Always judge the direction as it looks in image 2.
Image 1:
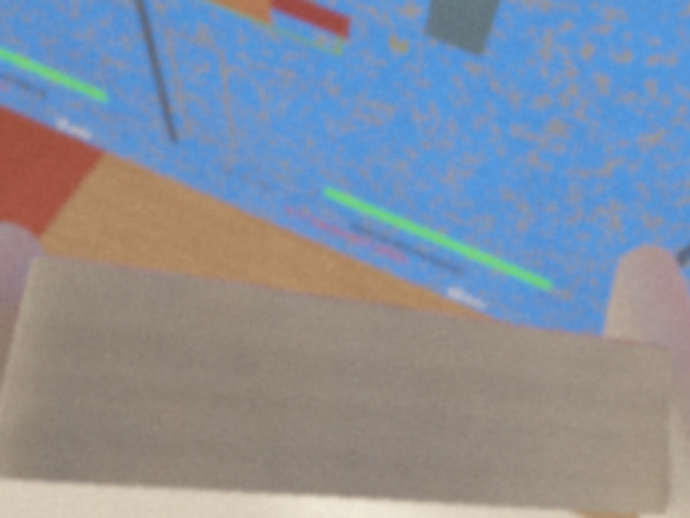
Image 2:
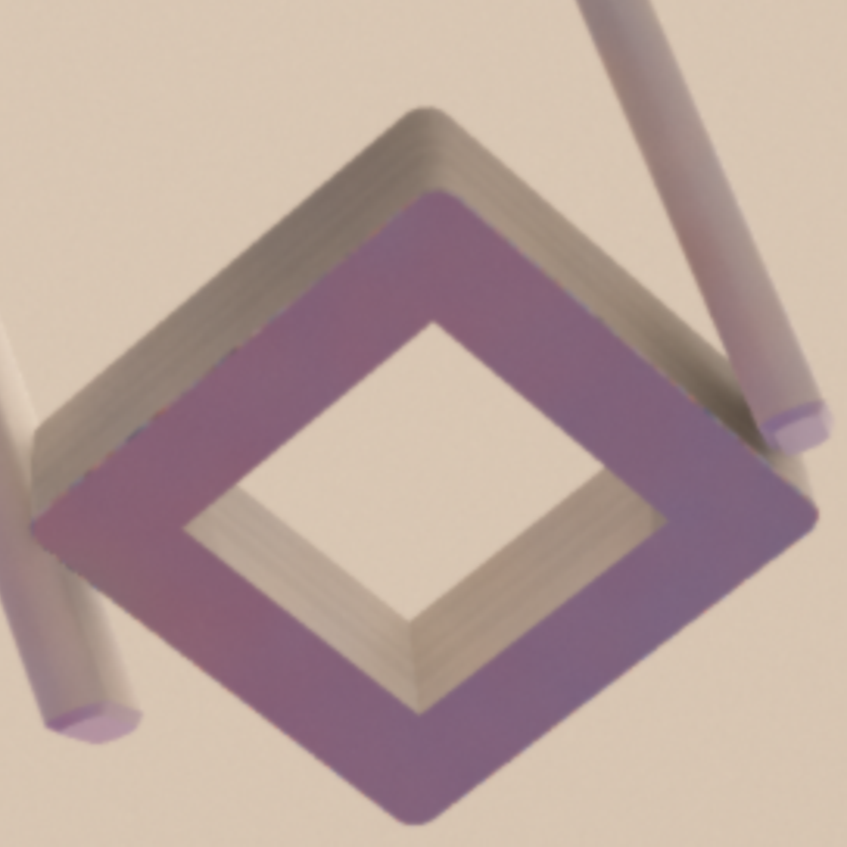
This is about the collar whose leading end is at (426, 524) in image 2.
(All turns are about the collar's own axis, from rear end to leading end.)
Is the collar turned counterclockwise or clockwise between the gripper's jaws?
Counterclockwise
